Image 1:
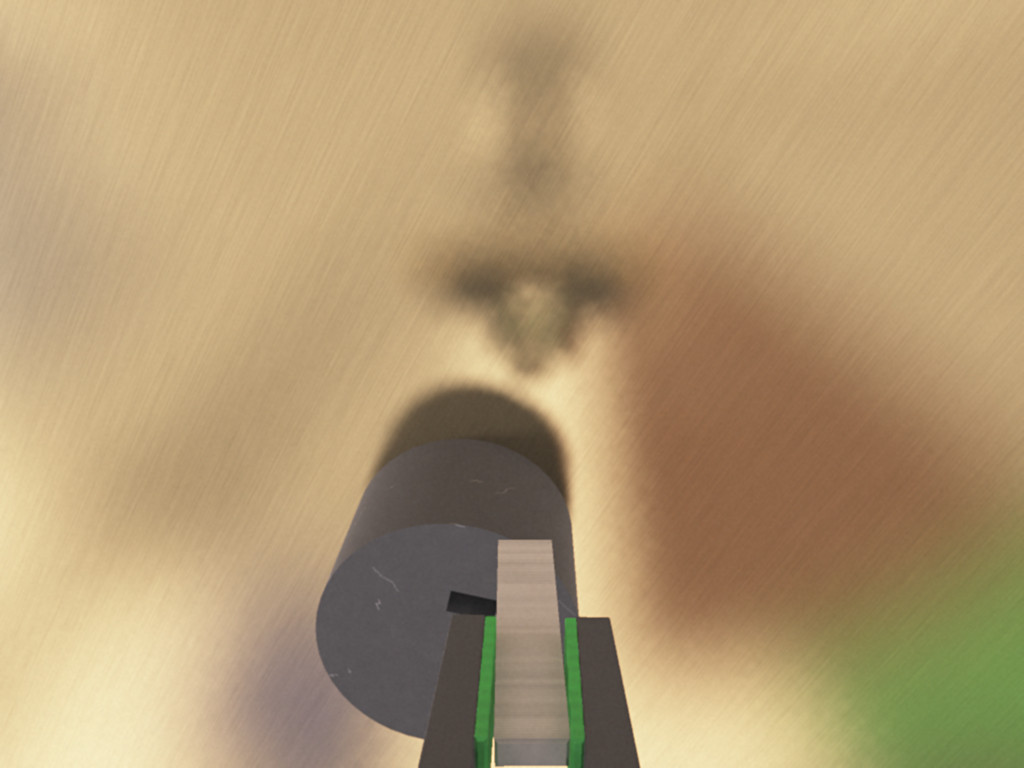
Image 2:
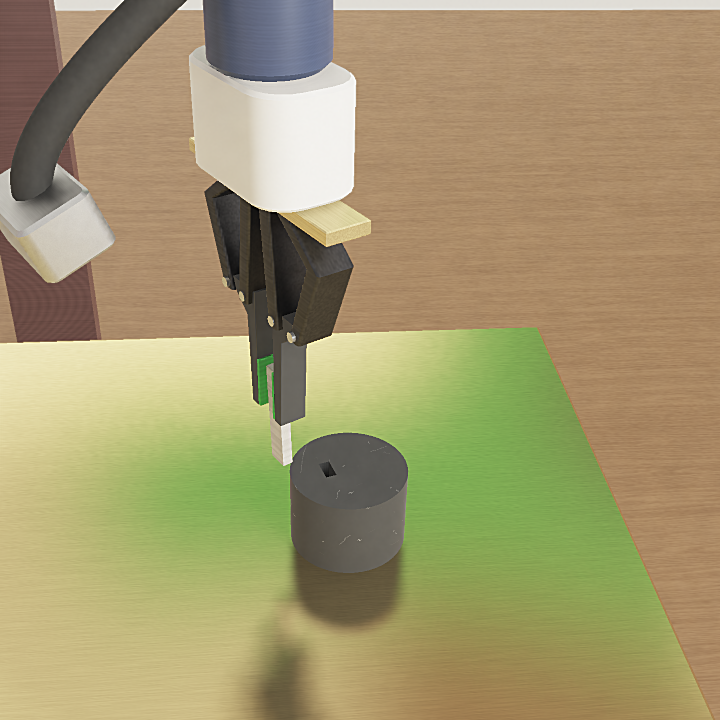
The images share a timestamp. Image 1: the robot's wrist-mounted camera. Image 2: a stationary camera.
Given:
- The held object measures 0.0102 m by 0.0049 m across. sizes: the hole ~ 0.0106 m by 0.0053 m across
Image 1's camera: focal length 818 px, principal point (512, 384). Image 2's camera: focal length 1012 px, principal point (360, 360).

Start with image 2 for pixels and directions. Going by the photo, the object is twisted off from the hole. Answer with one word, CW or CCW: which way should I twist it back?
CW
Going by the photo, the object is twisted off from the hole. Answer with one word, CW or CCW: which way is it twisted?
CCW
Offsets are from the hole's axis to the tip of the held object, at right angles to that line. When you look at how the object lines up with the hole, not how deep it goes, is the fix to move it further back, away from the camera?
Yes
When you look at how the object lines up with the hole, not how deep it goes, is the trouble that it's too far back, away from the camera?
No
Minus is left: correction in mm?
21.4 mm
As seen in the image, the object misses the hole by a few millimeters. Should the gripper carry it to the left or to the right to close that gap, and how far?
To the right, 21.4 mm
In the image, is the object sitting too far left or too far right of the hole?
Left
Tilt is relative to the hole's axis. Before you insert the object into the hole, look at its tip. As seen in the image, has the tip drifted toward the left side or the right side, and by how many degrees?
The right side, 2 degrees
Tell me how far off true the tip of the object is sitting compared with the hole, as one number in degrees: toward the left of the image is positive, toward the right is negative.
-2°
